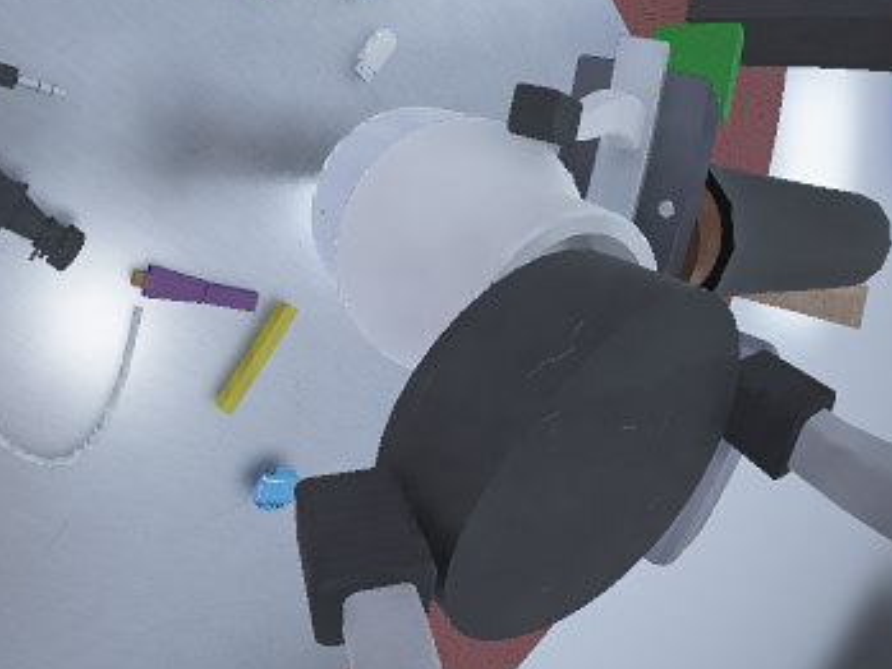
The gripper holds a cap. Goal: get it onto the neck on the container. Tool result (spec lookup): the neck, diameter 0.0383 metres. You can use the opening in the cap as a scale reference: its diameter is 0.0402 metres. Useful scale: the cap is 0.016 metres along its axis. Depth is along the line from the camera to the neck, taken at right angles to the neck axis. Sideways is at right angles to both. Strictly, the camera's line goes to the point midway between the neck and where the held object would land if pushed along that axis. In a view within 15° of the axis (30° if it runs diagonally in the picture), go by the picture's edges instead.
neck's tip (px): [571, 331]
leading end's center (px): [532, 420]
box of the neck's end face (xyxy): [465, 215, 657, 431]
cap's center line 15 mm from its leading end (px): [613, 482]
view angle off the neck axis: 44°
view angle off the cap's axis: 54°
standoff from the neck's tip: 15.4 mm
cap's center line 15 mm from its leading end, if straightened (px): [593, 493]
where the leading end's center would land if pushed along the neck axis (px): [483, 364]
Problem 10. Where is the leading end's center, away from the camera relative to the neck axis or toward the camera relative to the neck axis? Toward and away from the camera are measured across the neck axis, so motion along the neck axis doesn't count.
toward
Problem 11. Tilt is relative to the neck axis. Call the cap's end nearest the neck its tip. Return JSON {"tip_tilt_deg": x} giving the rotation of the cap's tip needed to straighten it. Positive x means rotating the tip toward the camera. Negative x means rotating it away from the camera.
{"tip_tilt_deg": -7}
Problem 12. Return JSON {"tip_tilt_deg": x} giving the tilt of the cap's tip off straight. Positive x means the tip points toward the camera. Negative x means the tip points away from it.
{"tip_tilt_deg": 7}
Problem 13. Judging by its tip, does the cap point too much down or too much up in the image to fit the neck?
down
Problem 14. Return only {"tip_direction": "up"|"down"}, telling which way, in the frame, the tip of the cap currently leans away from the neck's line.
{"tip_direction": "down"}
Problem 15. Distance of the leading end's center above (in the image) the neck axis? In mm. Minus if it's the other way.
-12.4
